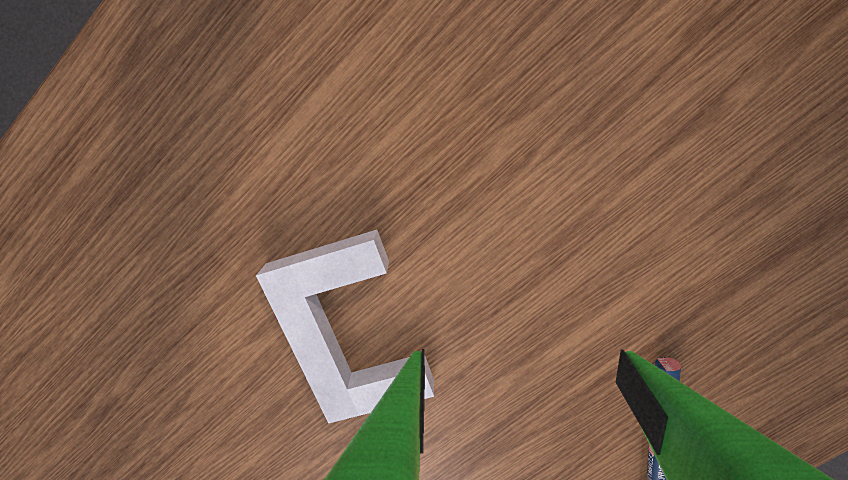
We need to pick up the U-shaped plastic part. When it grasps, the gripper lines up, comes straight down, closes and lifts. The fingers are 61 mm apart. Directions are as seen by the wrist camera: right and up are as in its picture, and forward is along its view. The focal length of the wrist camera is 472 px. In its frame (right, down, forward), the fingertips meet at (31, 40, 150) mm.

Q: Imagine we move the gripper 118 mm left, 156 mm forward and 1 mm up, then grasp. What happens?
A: It's held firmly, and lifts cleanly.
